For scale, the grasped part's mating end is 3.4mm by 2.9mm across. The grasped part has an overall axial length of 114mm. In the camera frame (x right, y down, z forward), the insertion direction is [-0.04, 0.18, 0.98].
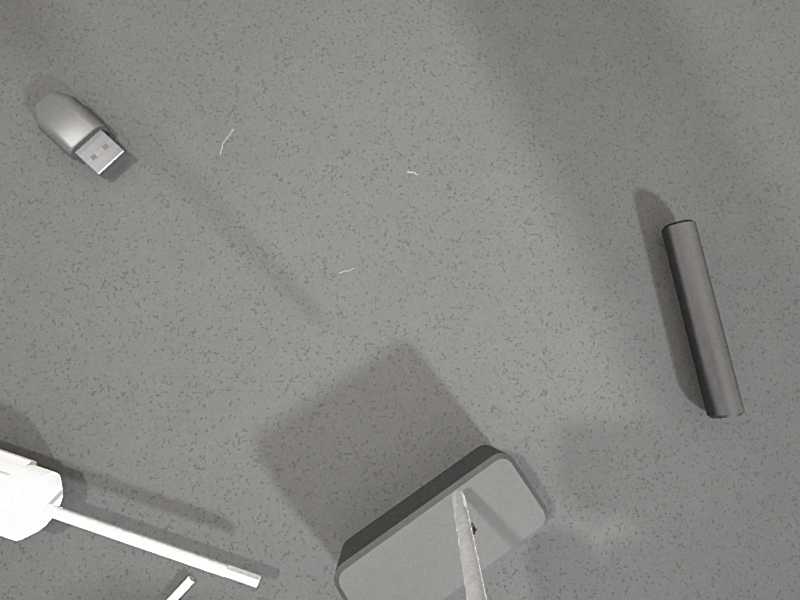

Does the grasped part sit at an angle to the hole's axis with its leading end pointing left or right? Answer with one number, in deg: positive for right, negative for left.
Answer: +4

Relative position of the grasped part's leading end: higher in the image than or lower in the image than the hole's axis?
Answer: Higher

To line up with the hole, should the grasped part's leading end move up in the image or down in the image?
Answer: Down

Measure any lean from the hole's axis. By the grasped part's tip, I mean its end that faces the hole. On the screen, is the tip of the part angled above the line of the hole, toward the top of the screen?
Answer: Yes

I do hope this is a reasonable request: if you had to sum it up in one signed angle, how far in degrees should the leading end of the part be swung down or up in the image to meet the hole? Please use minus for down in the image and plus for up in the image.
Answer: -11°

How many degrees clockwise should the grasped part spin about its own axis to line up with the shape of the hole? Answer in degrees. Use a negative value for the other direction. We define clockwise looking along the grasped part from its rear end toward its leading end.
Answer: -1

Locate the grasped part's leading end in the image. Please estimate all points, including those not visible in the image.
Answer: (458, 495)

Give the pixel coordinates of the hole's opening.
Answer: (468, 530)

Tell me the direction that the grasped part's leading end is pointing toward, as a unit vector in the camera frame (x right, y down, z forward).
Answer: [0.03, -0.01, 1.00]

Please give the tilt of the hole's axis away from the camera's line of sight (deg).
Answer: 16°

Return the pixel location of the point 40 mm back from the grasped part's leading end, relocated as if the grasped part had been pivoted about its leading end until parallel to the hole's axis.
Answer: (487, 537)

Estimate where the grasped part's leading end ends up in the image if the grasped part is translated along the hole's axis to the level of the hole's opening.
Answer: (452, 488)
